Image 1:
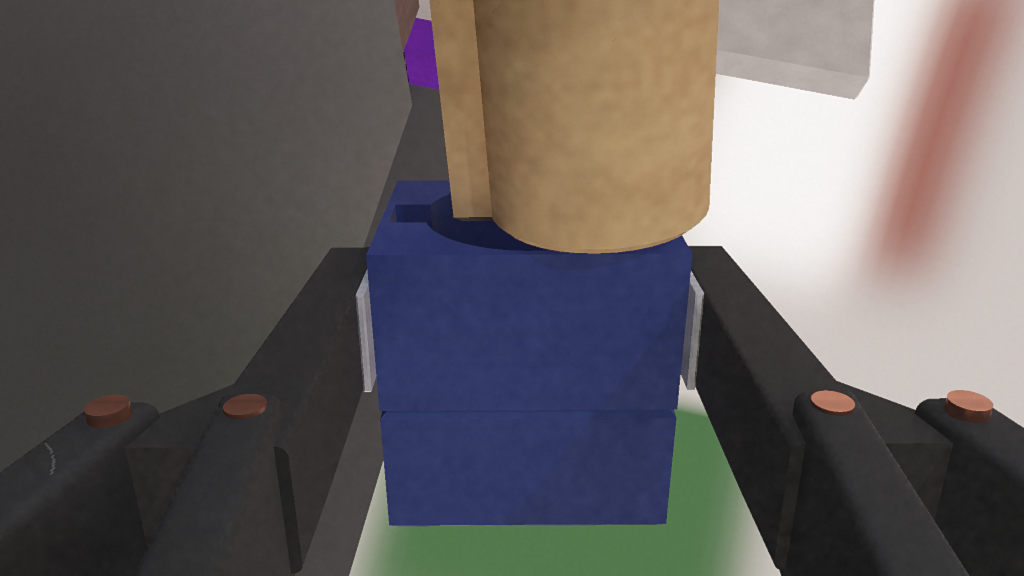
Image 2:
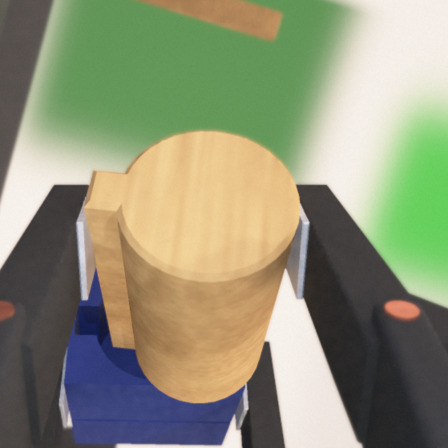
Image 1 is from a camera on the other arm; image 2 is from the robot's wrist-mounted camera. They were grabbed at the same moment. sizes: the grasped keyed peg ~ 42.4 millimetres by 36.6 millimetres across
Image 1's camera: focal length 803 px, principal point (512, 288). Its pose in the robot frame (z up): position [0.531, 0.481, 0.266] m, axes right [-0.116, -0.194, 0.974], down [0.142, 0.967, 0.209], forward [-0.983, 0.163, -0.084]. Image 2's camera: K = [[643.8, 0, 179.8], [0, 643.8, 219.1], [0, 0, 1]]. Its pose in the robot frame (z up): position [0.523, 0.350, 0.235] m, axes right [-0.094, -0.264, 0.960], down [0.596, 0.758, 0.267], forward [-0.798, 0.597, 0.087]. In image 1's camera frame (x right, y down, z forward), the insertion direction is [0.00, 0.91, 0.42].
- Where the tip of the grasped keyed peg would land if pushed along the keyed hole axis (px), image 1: (598, 227)
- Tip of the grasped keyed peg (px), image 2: (197, 342)
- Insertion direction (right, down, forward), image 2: [-0.07, 0.59, 0.80]
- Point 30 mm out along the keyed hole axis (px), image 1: (527, 39)
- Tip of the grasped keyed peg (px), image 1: (598, 210)

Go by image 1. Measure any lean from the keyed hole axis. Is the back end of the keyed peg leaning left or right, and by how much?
Left, 4°

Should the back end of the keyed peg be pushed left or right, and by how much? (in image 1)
Right, 4°
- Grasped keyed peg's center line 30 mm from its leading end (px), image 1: (594, 27)
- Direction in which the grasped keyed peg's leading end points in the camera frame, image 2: [0.00, 0.55, 0.83]

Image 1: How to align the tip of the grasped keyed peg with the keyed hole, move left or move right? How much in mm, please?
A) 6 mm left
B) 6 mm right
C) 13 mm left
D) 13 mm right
C
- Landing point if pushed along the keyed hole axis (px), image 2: (196, 347)
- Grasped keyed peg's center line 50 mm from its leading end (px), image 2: (203, 256)

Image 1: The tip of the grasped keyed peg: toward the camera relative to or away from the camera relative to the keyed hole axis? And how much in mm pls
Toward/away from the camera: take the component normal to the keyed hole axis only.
Toward, 7 mm

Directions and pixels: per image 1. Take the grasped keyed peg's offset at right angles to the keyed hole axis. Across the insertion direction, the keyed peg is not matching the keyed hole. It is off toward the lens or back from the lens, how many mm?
Toward the lens, 7 mm.

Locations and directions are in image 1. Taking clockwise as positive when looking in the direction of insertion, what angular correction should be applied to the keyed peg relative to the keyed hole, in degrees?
-7°

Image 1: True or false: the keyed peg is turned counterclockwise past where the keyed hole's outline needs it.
False
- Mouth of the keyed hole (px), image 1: (526, 212)
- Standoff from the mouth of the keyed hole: 3 mm
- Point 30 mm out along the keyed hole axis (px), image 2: (161, 269)

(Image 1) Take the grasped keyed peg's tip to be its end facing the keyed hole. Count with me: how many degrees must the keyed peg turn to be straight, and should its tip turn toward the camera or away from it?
3 degrees, toward the camera.

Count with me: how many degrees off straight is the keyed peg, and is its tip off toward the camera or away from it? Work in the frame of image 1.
3 degrees, away from the camera.
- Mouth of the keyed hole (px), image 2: (156, 322)

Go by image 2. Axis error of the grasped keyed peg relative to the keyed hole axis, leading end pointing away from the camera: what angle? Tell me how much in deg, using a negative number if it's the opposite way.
3
